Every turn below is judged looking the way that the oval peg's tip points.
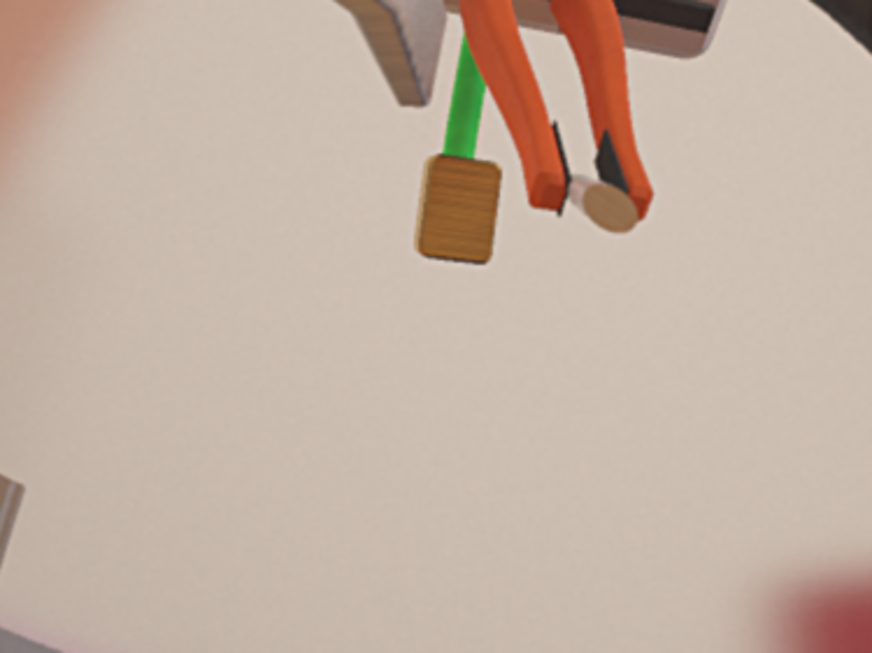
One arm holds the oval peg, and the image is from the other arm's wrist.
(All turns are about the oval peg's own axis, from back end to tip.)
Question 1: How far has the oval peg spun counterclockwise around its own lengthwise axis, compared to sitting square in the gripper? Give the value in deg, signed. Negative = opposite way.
+27
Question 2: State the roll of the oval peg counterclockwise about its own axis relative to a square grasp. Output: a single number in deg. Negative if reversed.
+27
